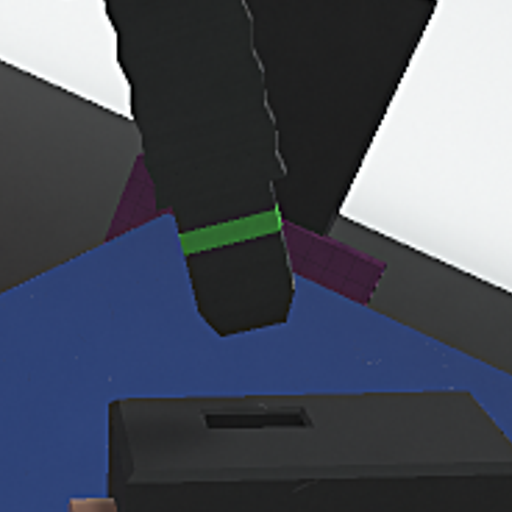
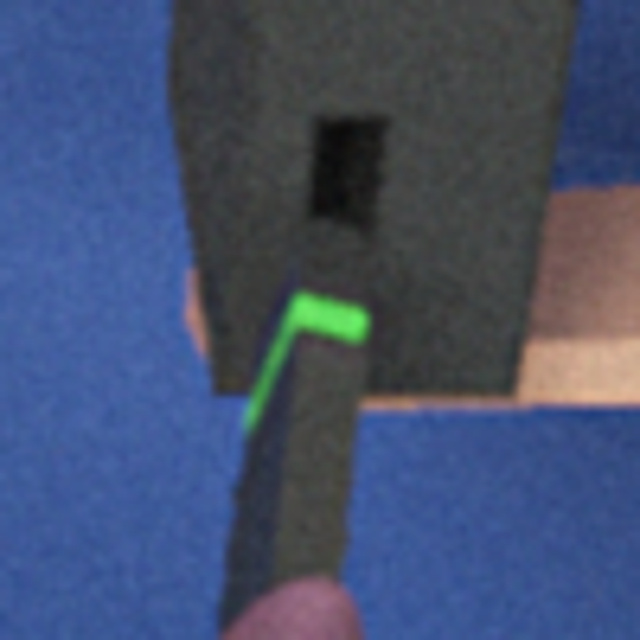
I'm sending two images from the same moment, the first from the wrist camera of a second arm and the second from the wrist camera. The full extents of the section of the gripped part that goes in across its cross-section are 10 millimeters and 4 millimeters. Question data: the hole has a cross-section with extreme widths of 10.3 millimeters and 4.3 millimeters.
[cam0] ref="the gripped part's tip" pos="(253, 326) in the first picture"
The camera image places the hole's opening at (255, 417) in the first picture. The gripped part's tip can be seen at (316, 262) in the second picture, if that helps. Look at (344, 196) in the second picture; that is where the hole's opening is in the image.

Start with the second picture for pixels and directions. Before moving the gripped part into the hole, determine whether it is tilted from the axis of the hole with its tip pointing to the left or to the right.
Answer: right

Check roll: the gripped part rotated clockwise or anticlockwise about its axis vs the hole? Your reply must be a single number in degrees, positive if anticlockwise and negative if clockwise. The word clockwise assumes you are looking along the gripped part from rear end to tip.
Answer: -11.9

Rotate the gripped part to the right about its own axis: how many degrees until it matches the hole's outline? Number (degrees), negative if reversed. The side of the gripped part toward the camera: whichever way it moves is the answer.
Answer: -11.9

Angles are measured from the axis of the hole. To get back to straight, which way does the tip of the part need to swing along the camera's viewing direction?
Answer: Away from the camera

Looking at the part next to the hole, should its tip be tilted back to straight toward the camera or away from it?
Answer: Its tip should be tilted back away from the camera.

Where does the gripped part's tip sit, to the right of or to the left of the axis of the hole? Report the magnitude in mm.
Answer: left, 3 mm

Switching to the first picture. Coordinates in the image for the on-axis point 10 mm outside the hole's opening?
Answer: (261, 328)

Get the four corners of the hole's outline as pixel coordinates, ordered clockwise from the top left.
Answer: (203, 410), (299, 408), (307, 424), (209, 426)

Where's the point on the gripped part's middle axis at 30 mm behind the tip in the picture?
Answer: (184, 37)

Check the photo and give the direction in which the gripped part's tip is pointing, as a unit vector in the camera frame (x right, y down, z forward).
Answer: [0.28, 0.91, 0.30]

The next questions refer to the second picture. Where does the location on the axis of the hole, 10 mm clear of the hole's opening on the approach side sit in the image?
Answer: (361, 264)

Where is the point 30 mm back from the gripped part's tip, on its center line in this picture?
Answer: (276, 612)

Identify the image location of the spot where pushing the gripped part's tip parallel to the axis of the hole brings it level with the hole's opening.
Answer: (302, 199)

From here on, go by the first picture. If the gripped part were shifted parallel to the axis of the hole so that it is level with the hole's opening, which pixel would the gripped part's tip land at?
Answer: (248, 407)
